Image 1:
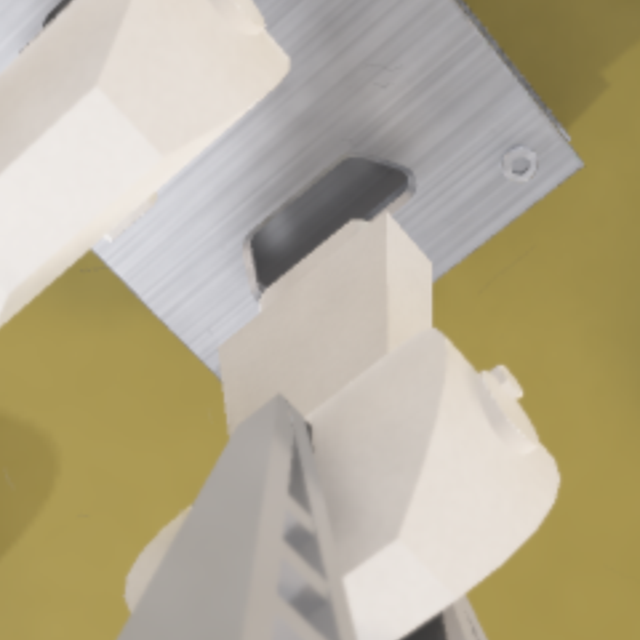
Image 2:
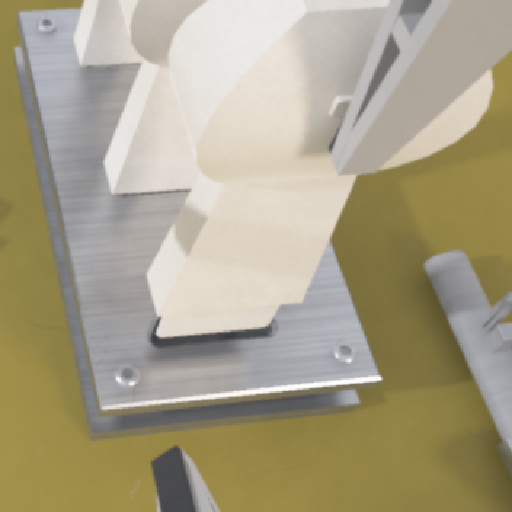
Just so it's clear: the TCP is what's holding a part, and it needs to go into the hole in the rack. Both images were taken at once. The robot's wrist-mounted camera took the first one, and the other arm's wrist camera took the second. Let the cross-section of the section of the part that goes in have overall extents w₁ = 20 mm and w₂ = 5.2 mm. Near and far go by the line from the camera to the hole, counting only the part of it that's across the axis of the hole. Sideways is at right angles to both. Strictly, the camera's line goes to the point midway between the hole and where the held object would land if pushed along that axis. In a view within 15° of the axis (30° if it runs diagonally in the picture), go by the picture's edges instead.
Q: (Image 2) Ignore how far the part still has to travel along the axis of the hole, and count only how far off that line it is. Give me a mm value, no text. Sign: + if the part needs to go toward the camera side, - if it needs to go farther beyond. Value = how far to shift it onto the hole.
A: -3.7

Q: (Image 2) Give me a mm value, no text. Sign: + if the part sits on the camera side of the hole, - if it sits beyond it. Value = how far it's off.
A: 3.7

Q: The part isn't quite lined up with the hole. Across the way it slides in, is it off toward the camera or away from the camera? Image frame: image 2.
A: toward
